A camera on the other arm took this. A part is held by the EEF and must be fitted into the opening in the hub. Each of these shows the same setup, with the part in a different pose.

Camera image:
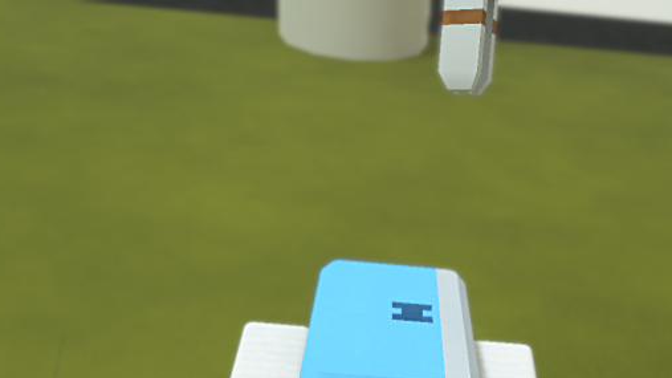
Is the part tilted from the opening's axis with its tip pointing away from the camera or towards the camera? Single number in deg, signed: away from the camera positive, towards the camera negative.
-24

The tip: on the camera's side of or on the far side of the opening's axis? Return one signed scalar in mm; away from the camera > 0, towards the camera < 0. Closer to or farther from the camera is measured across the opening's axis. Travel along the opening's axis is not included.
-0.1

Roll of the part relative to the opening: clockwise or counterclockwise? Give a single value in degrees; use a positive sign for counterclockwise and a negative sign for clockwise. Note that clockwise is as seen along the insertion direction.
-28
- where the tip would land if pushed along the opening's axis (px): (436, 314)

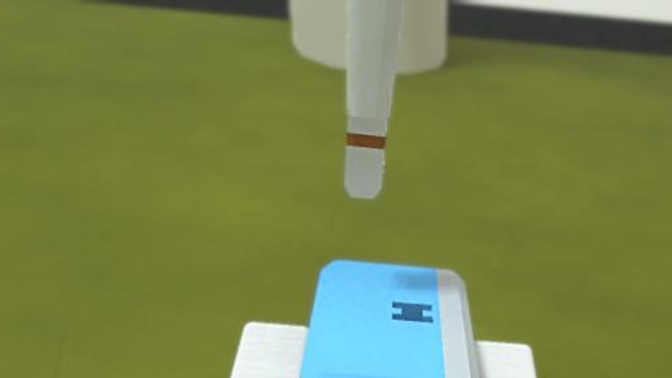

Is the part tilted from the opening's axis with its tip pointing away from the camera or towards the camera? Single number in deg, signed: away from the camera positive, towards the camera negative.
0

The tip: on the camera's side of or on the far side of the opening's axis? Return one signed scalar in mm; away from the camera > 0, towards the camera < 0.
5.8

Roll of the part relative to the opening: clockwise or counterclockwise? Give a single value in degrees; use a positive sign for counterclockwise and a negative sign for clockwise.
-2
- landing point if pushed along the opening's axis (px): (356, 286)
